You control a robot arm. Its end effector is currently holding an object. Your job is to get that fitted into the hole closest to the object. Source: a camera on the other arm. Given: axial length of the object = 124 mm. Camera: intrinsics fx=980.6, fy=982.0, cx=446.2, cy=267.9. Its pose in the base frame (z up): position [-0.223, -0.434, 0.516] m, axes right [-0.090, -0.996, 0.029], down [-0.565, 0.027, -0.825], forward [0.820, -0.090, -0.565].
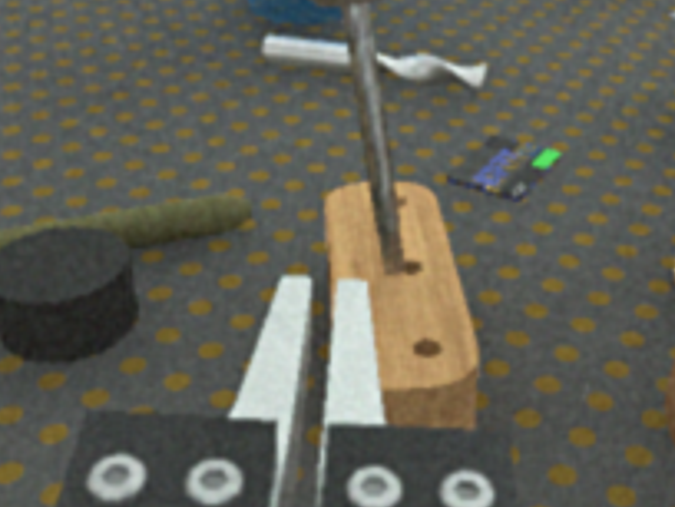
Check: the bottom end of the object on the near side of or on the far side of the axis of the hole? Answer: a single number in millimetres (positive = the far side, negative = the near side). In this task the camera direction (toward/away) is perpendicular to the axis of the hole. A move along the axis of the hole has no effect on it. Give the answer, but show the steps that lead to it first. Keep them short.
Lower end at [394, 271], hole at [409, 267]
Gap along the axis ≈ 0.6 mm
Pushed straight in, it lands at [394, 274]
Its miss has a component of 6.9 px to the near side
Scale that way ≈ 2.6 px/mm
Offset = 6.9 / 2.6 = 2.7 mm
Answer: -2.7

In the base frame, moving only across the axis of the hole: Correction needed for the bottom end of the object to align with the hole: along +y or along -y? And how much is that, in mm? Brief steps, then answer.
Move right ≈ 3.3 mm, along [-0.06, -1.00, 0.00]
Move to the far side ≈ 2.6 mm, along [1.00, -0.06, 0.00]
y: 3.3 × -1.0 + 2.6 × -0.06 = -3.5 mm
Answer: 3.5 mm -y

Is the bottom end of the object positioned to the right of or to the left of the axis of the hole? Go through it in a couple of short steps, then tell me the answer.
Lower end at [394, 271], hole at [409, 267]
Gap along the axis ≈ 0.6 mm
Pushed straight in, it lands at [394, 274]
Its miss has a component of 15.0 px left
Scale that way ≈ 4.58 px/mm
Offset = 15.0 / 4.58 = 3.3 mm
Answer: Left

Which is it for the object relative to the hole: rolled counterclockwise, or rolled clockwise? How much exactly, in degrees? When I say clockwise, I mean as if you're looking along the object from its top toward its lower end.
Can't tell exactly from this view: somewhere between 40° clockwise and 14° counterclockwise. A closer look or another angle would help.

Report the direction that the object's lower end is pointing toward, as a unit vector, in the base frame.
[-0.20, -0.13, -0.97]

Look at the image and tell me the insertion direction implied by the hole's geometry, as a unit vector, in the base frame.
[0.00, 0.00, -1.00]

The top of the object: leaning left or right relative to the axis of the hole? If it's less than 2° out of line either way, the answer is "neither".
Left

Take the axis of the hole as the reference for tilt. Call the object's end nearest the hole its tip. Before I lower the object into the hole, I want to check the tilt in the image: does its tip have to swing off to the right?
No

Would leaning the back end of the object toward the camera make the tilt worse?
No

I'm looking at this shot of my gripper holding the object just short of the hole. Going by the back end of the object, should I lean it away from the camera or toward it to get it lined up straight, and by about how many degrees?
Toward the camera, 11°
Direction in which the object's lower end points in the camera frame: [0.11, 0.91, 0.40]
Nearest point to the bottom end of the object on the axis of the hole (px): [409, 264]
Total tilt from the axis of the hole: 14°
